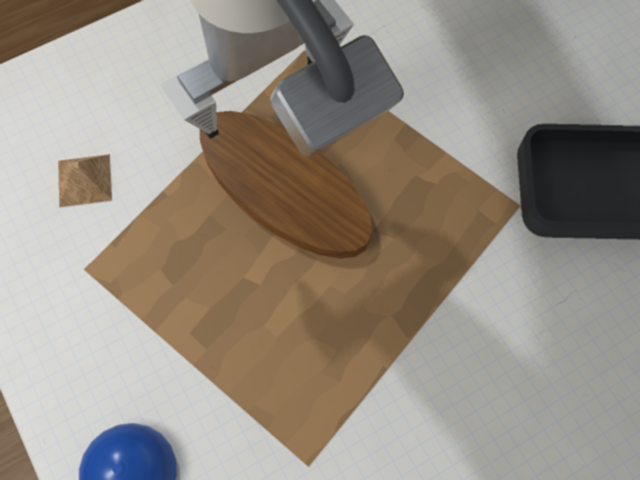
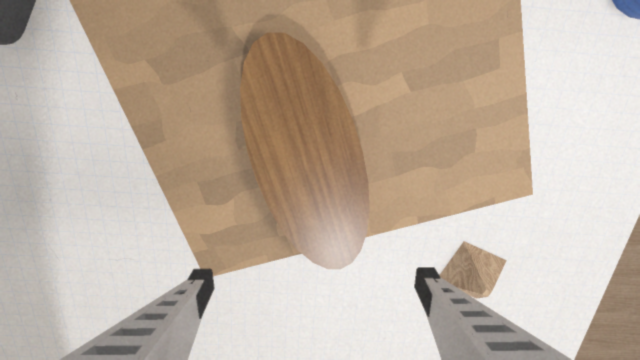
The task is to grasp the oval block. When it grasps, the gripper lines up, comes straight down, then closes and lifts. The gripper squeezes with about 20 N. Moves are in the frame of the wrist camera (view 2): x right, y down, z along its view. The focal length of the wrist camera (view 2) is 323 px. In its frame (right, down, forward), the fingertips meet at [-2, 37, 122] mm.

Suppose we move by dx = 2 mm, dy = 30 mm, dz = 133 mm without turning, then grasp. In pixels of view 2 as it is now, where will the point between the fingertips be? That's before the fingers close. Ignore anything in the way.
[319, 265]

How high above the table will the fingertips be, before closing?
9 mm

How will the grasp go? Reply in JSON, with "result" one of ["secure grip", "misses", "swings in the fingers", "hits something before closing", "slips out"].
{"result": "slips out"}

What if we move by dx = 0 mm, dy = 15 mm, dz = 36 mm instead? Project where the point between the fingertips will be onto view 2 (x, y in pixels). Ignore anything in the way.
[316, 286]

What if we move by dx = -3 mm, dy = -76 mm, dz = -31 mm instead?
[300, 43]

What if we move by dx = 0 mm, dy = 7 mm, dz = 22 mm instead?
[315, 278]

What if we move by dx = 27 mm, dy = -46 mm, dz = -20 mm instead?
[398, 152]
